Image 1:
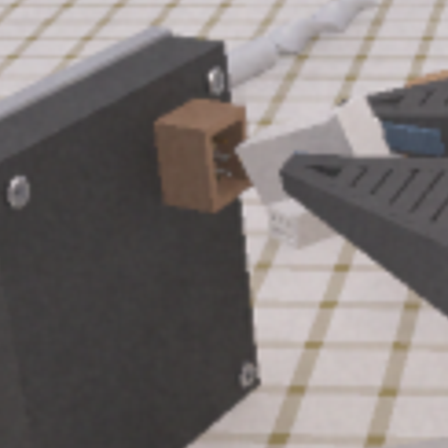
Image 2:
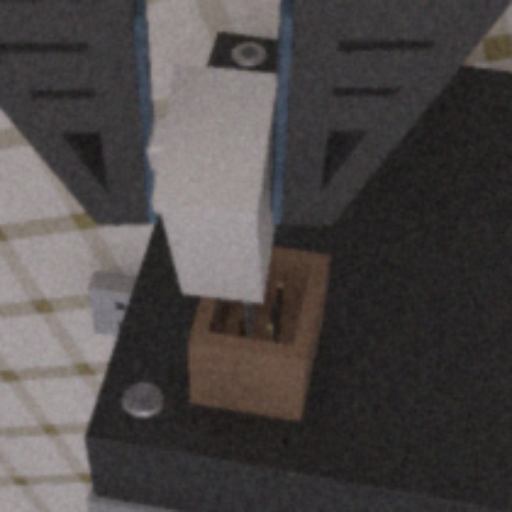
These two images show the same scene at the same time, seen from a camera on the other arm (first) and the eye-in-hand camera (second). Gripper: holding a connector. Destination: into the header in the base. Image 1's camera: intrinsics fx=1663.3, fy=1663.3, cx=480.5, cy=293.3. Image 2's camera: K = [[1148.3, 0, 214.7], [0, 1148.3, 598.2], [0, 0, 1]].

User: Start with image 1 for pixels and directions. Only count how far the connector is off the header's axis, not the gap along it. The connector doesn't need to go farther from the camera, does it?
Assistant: No, it doesn't.
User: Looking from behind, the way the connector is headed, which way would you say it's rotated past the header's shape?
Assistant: Counterclockwise.
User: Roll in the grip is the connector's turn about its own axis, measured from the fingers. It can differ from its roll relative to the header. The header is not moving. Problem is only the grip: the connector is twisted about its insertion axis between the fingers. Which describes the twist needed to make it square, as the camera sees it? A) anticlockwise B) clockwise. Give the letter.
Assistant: A
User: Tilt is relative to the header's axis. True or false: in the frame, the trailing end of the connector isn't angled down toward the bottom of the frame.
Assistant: True
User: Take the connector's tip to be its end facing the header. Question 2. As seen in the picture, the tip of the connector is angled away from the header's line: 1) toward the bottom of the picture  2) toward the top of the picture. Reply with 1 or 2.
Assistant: 1
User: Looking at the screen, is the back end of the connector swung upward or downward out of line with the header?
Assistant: upward
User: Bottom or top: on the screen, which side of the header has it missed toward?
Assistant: bottom
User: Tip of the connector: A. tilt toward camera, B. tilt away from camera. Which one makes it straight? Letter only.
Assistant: A
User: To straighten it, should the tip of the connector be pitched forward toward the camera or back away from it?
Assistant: The tip should be pitched forward toward the camera.
